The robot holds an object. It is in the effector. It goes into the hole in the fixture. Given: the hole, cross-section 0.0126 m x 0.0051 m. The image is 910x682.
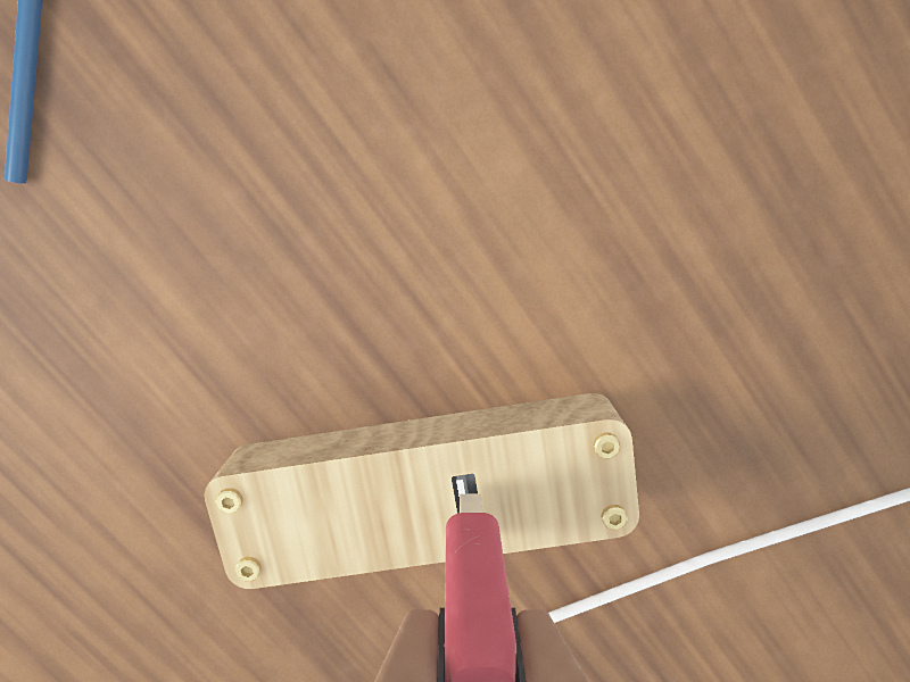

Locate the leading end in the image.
(470, 519)
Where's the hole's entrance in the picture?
(467, 501)
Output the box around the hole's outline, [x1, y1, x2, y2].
[450, 473, 483, 528]
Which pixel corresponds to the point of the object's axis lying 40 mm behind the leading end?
(478, 657)
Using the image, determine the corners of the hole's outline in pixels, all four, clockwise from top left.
(450, 476), (474, 473), (483, 525), (460, 528)
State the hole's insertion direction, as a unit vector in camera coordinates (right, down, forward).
[0.00, -0.26, 0.97]
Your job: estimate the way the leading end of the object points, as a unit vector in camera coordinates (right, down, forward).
[-0.01, -0.24, 0.97]
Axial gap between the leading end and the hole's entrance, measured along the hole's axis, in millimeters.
3.9 mm
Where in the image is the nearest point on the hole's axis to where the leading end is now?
(467, 510)
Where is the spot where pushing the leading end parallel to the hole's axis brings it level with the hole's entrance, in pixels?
(469, 509)
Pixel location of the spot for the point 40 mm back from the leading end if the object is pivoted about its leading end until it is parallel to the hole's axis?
(476, 661)
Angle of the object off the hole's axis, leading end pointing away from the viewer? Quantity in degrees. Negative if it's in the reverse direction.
1
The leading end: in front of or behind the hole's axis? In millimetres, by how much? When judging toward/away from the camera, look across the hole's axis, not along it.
behind, 2.1 mm
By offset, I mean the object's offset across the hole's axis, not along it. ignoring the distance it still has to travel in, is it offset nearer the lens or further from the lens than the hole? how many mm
further from the lens, 2.1 mm
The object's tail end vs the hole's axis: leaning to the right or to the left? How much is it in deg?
right, 1°
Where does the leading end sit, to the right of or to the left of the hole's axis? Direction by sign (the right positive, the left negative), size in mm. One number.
0.5
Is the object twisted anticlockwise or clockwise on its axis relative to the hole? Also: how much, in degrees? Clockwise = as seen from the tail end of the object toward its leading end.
clockwise, 9°
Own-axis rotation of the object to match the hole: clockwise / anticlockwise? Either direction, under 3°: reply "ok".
anticlockwise
